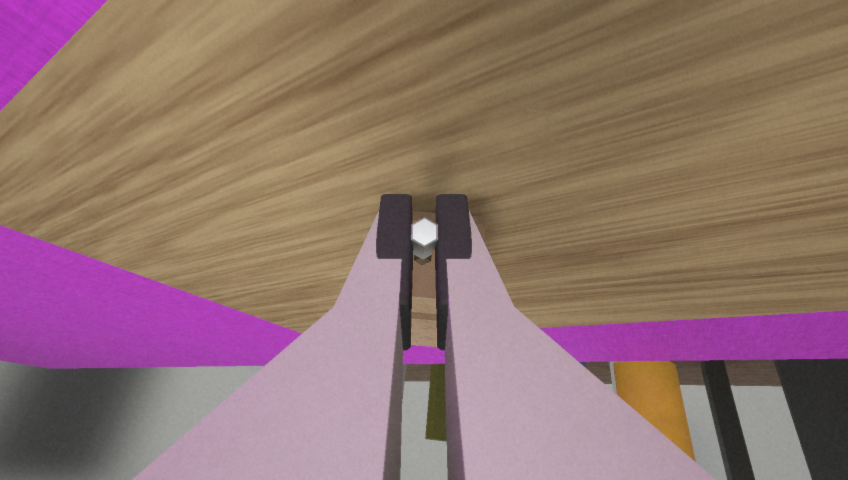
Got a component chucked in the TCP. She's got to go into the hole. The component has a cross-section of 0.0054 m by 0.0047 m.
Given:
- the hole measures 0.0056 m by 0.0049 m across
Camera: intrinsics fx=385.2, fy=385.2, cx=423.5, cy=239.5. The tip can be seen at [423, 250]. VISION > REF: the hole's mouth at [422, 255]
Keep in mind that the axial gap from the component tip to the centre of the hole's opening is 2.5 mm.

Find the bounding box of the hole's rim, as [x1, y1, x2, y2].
[414, 247, 431, 264]
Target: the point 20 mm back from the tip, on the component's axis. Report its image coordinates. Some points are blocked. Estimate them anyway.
[423, 243]
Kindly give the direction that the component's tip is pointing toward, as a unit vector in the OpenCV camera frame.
[-0.01, 0.10, 0.99]
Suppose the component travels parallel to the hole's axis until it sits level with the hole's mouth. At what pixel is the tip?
[423, 254]
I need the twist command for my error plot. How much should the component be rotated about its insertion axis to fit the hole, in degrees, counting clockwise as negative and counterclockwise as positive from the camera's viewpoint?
-5°
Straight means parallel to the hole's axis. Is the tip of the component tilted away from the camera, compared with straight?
Yes
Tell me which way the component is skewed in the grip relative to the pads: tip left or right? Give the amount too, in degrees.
1° left
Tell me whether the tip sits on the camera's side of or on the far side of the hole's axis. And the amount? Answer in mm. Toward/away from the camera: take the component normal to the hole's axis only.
0.6 mm to the far side
